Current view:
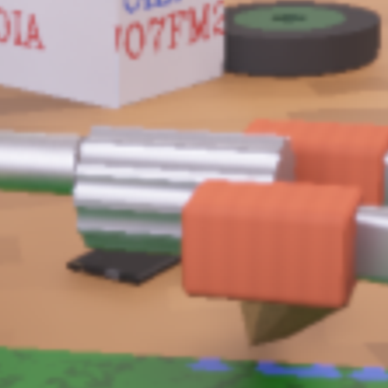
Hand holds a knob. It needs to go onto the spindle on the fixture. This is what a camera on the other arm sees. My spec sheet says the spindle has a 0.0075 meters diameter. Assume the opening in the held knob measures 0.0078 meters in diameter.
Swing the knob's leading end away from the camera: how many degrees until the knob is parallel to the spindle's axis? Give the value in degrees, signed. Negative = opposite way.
0
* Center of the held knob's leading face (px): (93,187)
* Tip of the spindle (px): (82,166)
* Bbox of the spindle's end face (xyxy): [72, 136, 91, 196]
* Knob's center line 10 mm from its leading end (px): (172,192)
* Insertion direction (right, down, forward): [-0.95, -0.10, 0.31]
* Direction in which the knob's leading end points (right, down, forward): [-0.95, -0.10, 0.31]
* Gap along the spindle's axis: 2 mm
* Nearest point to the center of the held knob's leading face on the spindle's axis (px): (99,167)
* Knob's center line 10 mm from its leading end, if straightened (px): (172,192)
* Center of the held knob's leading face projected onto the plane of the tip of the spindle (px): (76,186)
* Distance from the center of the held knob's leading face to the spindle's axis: 3 mm
